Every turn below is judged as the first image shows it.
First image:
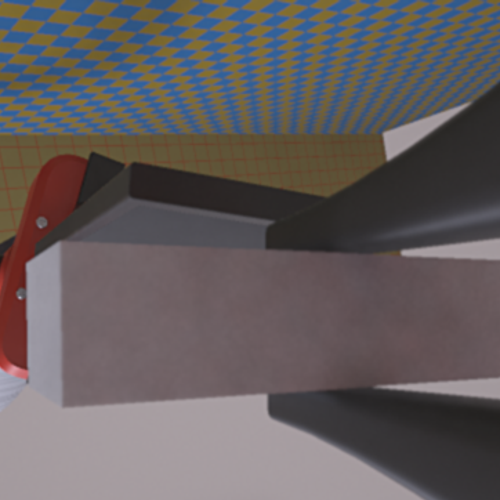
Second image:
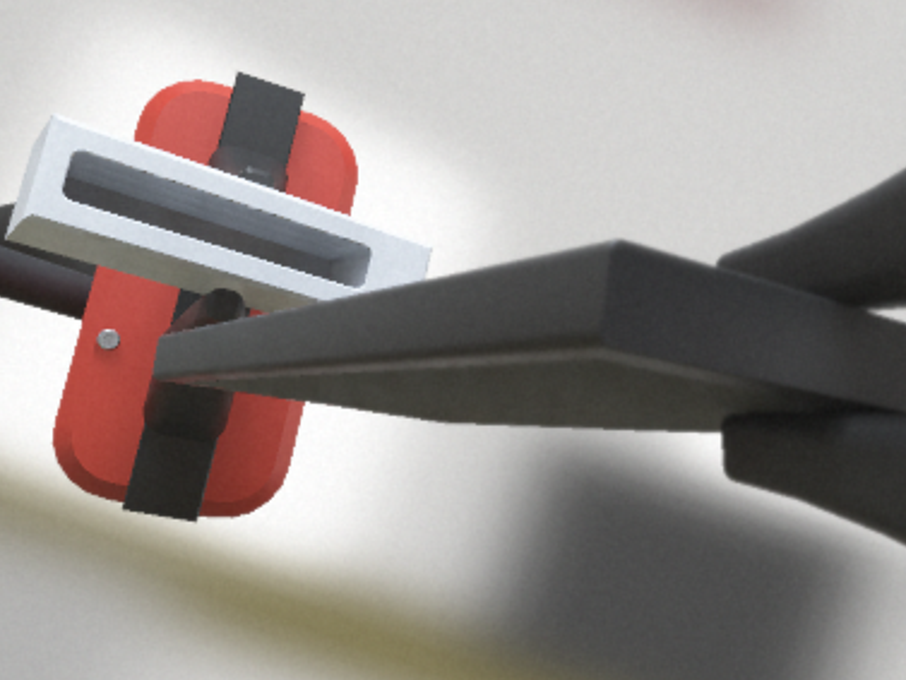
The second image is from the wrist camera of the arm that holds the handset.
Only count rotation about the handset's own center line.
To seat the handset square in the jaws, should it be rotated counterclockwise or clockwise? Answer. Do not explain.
clockwise
